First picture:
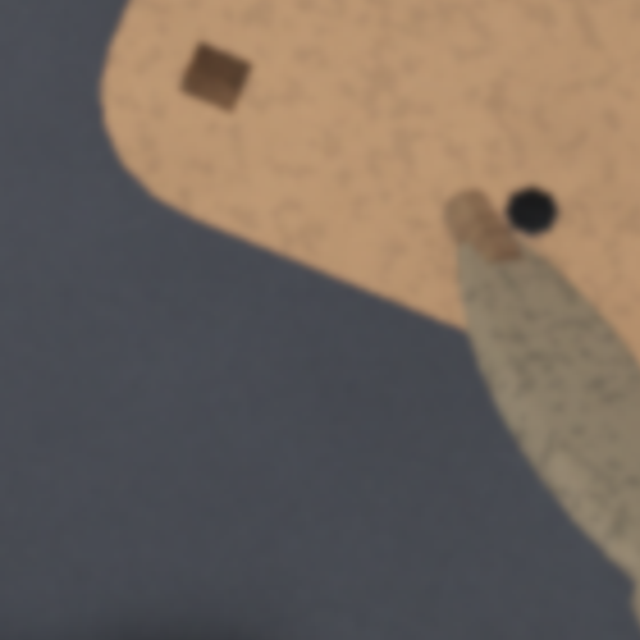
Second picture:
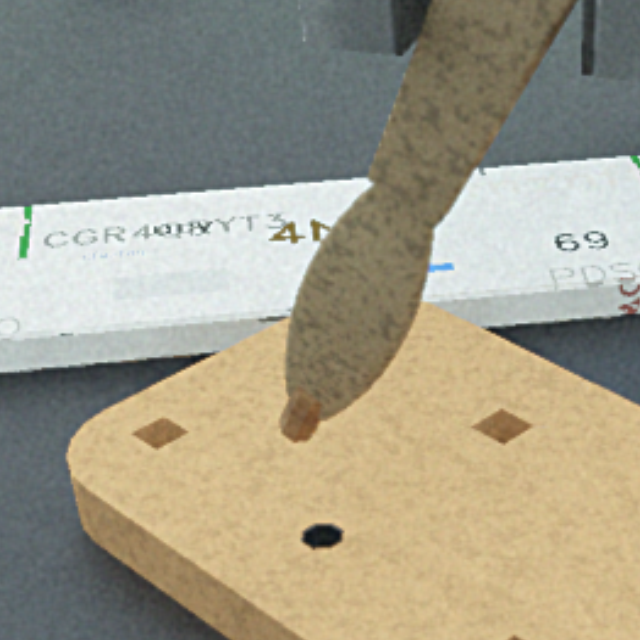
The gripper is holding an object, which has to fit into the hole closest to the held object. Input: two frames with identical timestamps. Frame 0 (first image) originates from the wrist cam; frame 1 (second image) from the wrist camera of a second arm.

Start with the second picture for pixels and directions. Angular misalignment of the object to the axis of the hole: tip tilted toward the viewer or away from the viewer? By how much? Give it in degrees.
Away, 27°
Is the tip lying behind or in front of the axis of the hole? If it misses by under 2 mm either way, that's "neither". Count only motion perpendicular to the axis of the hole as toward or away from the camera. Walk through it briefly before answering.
The second picture: tip at (296, 427), hole at (322, 535)
The first picture: tip at (464, 207), hole at (531, 211)
Let g be the gap along the axis, d the offset away from the second picture's camera, and s the offset to the right in the second picture
s ≈ -1.5 mm
In the second picture it looks 10.8 mm out along the axis: 0.79 g + 0.62 d = 10.8
In the first picture it looks 0.8 mm out along the axis: 0.41 g - 0.7 d - 0.59 s = 0.8
Solving: g = 9.3 mm, d = 5.6 mm
Answer: Behind
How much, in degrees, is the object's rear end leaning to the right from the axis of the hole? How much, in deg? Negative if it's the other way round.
16
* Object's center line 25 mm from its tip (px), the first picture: (601, 438)
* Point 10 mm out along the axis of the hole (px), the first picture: (518, 266)
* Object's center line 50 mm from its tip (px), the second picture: (461, 86)
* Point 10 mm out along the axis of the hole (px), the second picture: (315, 453)
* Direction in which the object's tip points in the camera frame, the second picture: [-0.31, 0.37, 0.87]
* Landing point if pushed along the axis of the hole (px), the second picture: (304, 503)
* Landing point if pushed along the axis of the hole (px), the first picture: (480, 159)
